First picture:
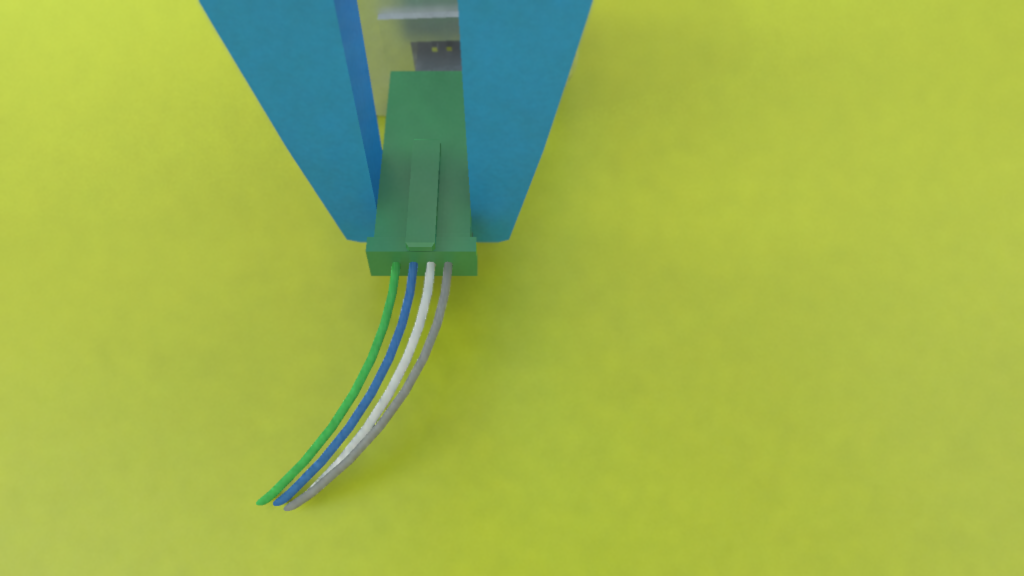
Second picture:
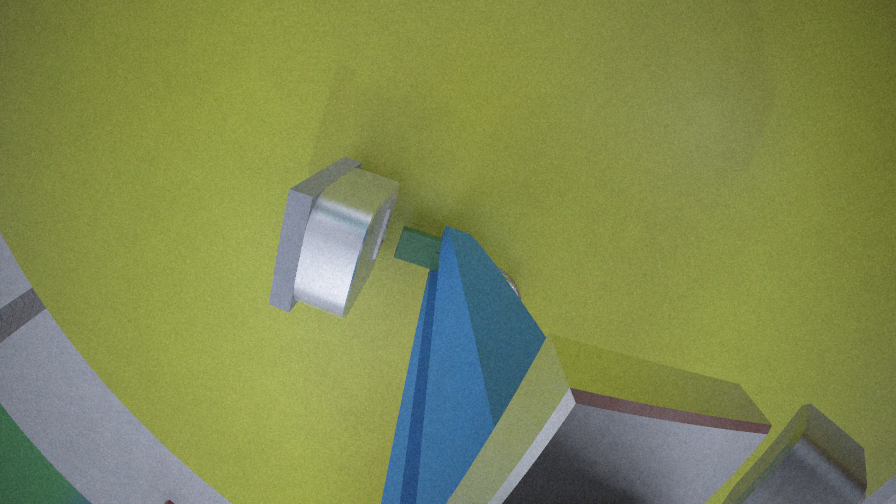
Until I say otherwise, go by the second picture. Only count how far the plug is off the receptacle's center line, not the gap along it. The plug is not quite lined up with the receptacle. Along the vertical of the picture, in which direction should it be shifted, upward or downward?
Upward
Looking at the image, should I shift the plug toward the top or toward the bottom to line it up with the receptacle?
Shift it toward the top of the image.
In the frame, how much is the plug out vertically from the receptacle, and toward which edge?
2.6 mm, toward the bottom edge
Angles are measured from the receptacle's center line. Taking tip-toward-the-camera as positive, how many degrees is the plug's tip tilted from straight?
3 degrees
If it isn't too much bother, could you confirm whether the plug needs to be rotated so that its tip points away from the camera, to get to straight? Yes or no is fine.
Yes
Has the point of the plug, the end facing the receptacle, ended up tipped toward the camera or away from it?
Toward the camera
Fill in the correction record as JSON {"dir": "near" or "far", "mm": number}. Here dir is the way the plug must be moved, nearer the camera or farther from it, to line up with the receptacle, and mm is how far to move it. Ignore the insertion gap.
{"dir": "near", "mm": 0.7}
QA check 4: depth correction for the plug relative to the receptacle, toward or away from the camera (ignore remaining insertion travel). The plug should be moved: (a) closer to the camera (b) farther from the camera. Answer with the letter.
a
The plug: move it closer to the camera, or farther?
Closer
